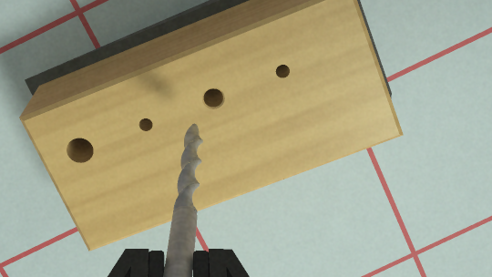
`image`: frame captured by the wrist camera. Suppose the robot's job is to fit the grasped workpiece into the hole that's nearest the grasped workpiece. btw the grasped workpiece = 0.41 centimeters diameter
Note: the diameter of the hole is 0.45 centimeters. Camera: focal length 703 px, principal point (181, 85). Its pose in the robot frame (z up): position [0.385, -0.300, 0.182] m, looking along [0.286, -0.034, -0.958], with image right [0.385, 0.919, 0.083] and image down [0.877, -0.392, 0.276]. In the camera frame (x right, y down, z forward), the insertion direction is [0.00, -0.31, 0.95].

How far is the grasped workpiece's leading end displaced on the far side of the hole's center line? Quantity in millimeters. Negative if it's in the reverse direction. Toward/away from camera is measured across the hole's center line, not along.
3.6

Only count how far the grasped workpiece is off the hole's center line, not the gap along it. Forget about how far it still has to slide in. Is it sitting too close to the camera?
No

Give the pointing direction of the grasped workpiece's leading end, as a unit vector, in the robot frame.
[0.03, 0.14, -0.99]

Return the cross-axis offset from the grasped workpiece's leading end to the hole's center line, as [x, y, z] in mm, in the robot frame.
[-1.9, 5.6, 0.5]

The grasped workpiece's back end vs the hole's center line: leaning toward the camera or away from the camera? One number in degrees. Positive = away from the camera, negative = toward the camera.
-0.5

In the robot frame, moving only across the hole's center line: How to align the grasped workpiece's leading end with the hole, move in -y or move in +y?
+y

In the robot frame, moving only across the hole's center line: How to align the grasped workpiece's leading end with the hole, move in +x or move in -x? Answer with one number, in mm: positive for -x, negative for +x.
1.9

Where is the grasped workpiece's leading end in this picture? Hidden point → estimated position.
(194, 132)

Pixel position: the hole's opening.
(213, 98)

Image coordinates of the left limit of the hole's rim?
(203, 99)

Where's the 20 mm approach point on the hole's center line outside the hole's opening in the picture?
(217, 131)

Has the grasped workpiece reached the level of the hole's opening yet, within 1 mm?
no

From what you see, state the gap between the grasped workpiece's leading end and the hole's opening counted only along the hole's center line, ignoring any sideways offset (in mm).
11.0

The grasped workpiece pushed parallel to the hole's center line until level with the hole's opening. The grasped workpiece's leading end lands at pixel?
(194, 114)
